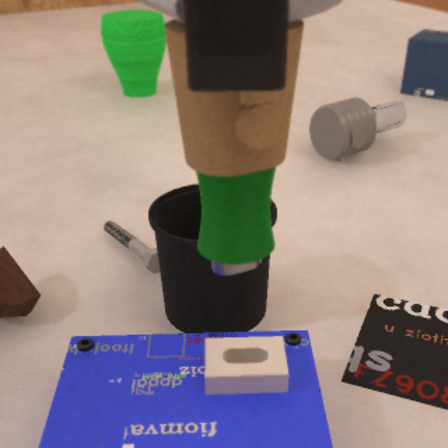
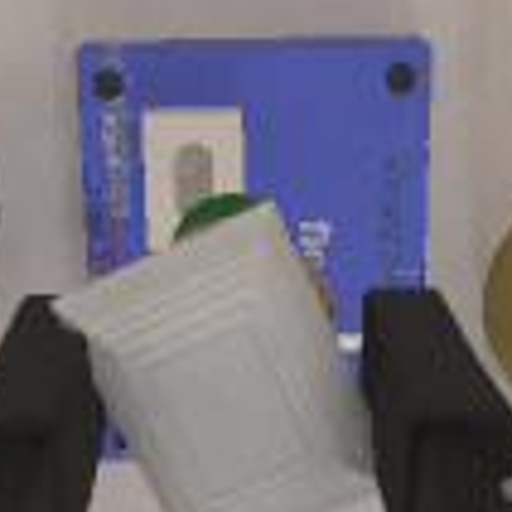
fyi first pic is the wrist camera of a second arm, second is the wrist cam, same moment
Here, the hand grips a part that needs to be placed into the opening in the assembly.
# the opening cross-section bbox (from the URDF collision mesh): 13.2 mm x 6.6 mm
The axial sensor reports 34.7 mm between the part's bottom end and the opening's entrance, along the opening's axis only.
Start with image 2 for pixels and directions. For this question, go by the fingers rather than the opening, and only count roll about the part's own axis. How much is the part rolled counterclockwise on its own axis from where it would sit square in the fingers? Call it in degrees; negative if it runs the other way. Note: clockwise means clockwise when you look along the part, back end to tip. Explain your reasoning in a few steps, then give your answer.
Across its tip, its midline runs from [216, 256] to [252, 239]
Square in the fingers, that would run from [214, 248] to [254, 247]
So it's rolled about 24° counterclockwise
So: +24
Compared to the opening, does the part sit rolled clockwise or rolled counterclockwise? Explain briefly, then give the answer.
Across its tip, its midline runs from [216, 256] to [252, 239]
Matched to the opening, that would run from [214, 248] to [254, 247]
So it's rolled about 24° counterclockwise
So: Counterclockwise
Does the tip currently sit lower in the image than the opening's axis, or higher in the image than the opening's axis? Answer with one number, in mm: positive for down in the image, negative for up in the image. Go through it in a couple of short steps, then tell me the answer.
Tip at [234, 247], opening at [194, 183]
Gap along the axis ≈ 34.7 mm
Pushed straight in, it lands at [232, 197]
Its miss has a component of 14.8 px down in the image
Scale that way ≈ 5.79 px/mm
Offset = 14.8 / 5.79 = 2.6 mm
So: +2.6
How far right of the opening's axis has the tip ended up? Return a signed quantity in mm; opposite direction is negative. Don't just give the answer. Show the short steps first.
Tip at [234, 247], opening at [194, 183]
Gap along the axis ≈ 34.7 mm
Pushed straight in, it lands at [232, 197]
Its miss has a component of 38.5 px right
Scale that way ≈ 5.83 px/mm
Offset = 38.5 / 5.83 = 6.6 mm
So: +6.6
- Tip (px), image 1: [236, 266]
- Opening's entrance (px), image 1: [245, 354]
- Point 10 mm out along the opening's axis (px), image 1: [245, 327]
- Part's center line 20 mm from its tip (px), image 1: [235, 191]
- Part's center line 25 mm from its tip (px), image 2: [233, 296]
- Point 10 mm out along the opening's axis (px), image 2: [192, 195]
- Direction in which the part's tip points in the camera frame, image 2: [0.00, -0.37, 0.93]
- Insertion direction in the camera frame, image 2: [-0.01, -0.37, 0.93]
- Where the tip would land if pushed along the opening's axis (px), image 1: [237, 370]
